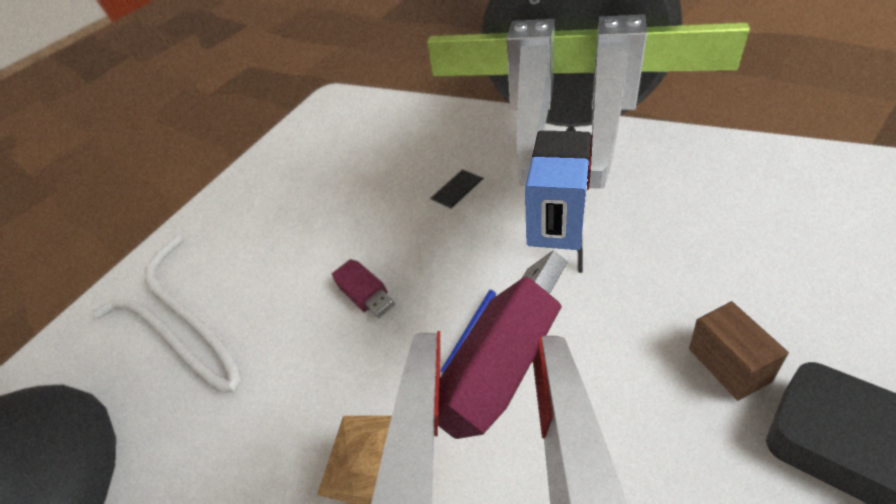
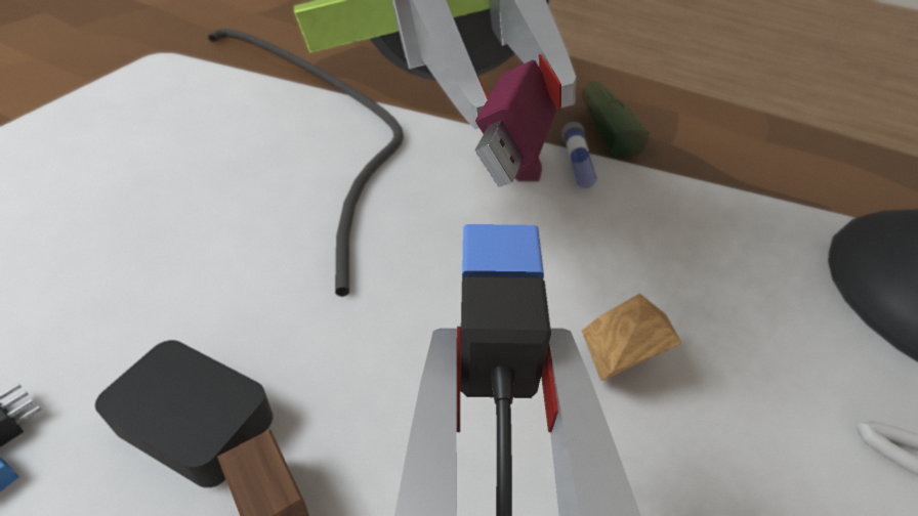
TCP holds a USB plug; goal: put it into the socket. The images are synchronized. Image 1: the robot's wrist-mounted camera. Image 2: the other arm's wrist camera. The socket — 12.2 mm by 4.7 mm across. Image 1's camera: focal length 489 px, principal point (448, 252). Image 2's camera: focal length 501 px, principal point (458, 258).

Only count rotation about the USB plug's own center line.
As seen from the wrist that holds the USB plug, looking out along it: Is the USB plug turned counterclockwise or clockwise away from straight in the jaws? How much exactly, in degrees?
24° clockwise
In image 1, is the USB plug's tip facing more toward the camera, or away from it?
away
